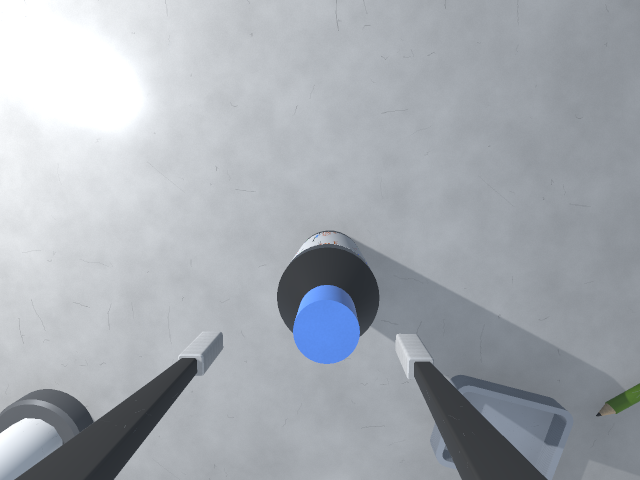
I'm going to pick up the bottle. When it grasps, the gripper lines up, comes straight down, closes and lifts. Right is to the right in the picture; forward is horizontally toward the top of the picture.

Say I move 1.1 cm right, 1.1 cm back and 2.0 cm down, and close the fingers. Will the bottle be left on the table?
Yes.

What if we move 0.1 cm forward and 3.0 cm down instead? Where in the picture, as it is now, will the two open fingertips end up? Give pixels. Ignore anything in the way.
(242, 313) and (383, 315)

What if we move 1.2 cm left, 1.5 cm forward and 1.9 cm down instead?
(209, 294) and (361, 295)

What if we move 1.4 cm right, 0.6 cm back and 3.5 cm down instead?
(271, 323) and (409, 324)

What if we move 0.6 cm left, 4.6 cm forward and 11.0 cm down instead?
(262, 219) and (359, 219)
